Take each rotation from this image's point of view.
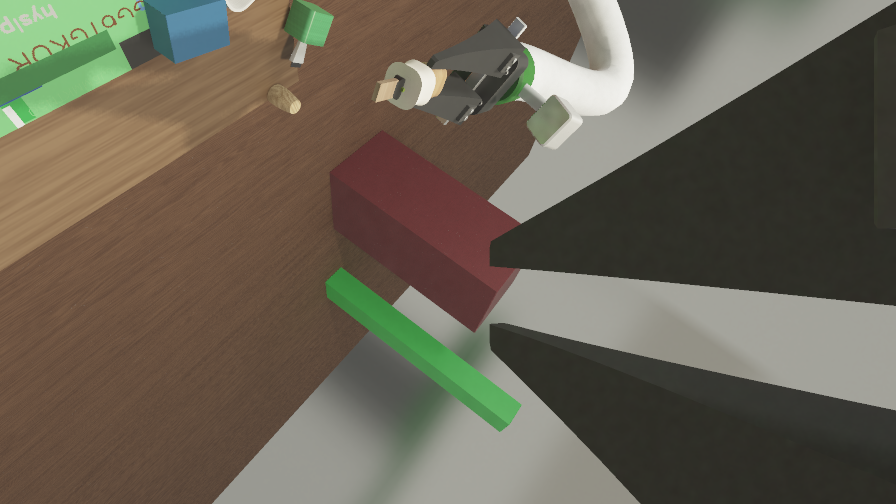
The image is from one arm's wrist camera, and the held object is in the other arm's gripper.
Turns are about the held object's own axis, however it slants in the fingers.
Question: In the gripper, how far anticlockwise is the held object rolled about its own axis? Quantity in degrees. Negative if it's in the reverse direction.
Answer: 16.3
